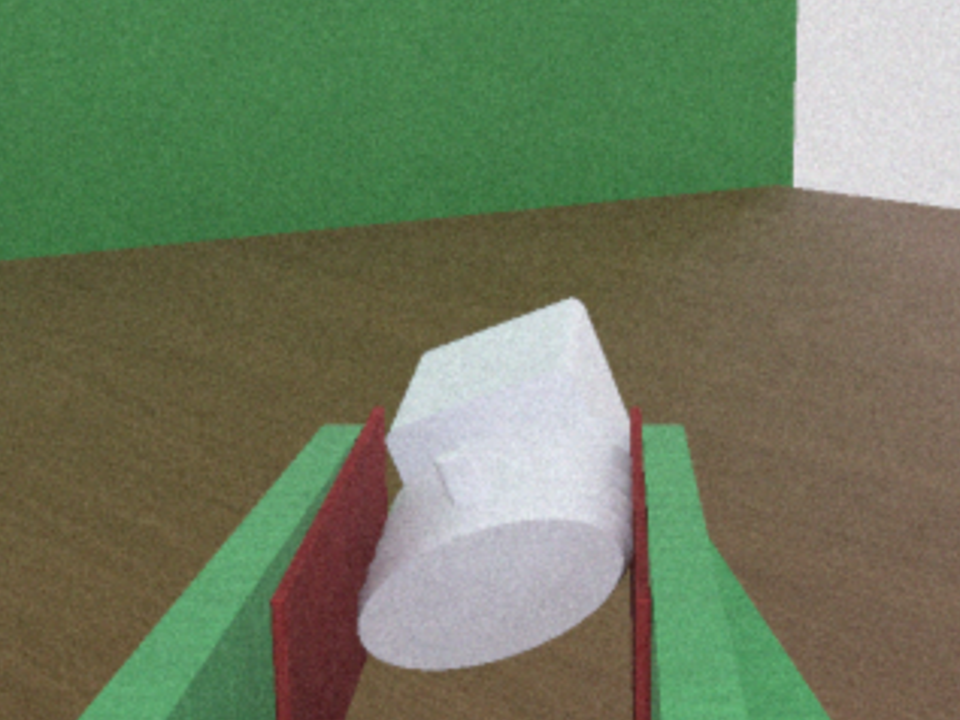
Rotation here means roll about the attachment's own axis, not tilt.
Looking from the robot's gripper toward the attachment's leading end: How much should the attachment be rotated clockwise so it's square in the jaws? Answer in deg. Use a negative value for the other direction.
21.1
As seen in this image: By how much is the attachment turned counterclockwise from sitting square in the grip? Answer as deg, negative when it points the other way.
21.1
